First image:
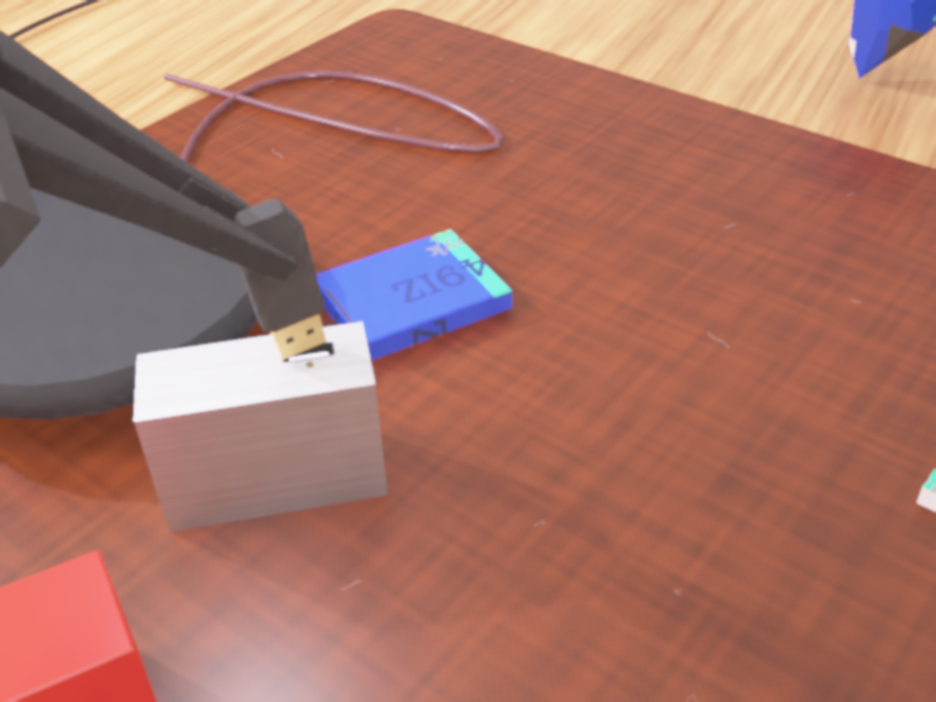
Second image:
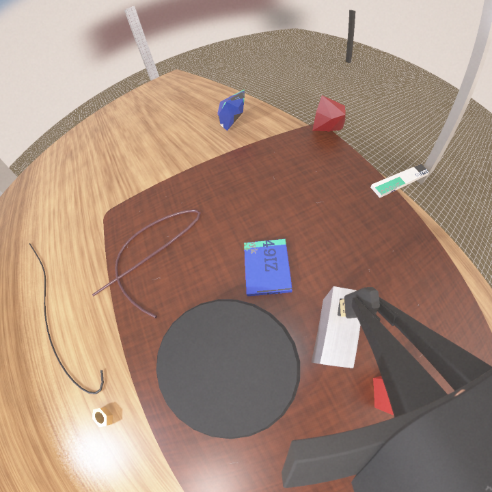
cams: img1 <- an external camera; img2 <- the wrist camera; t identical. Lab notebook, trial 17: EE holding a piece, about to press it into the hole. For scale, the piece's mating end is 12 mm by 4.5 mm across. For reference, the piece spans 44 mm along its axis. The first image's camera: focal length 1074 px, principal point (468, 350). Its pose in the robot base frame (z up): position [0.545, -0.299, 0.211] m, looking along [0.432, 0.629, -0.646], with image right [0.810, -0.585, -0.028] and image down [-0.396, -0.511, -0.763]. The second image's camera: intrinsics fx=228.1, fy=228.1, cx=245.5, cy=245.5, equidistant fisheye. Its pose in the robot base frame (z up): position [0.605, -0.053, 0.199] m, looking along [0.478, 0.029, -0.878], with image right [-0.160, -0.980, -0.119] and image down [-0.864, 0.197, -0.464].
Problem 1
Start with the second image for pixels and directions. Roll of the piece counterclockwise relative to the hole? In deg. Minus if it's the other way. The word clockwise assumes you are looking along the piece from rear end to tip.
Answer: 15
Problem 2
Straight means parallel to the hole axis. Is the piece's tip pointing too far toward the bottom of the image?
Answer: No
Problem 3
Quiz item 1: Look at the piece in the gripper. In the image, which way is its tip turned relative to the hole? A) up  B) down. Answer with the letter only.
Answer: A
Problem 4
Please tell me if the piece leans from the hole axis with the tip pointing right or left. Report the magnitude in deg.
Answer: Left, 7°
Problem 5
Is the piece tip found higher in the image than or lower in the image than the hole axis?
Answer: Lower
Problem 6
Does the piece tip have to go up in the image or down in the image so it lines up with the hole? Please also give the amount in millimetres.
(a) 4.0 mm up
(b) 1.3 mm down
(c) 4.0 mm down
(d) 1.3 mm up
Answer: d
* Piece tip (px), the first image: (301, 345)
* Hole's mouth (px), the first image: (308, 351)
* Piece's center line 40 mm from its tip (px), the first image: (264, 226)
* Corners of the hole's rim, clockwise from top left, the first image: (282, 349), (331, 342), (333, 354), (283, 361)
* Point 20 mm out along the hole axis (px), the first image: (297, 287)
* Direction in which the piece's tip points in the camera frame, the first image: [0.09, 0.65, 0.76]
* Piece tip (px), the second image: (343, 308)
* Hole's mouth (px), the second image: (342, 307)
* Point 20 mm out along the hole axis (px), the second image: (350, 300)
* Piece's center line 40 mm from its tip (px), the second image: (371, 300)
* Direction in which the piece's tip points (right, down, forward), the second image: [0.00, 0.35, 0.94]
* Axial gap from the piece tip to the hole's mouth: 2.6 mm
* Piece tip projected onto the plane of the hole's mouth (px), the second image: (342, 309)
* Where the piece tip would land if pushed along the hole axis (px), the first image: (302, 353)
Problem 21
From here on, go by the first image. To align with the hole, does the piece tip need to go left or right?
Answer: Right
